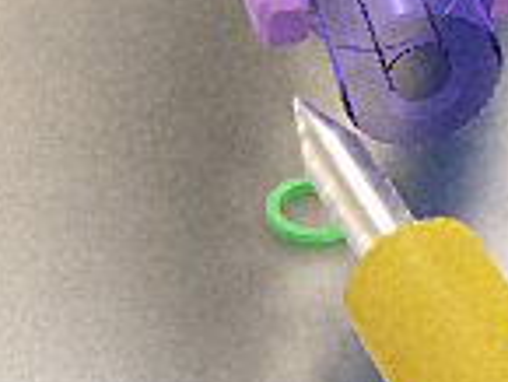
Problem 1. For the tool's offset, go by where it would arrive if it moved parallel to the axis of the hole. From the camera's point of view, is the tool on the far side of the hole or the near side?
The near side

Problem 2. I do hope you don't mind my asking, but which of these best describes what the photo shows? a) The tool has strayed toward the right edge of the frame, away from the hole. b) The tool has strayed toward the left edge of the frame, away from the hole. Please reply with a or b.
b

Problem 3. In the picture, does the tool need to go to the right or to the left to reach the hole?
It needs to go to the right.

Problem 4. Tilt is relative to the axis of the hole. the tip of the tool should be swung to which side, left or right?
right

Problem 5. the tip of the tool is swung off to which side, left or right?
left

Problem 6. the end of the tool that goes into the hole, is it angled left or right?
left

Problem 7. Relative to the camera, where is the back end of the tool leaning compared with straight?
Away from the camera
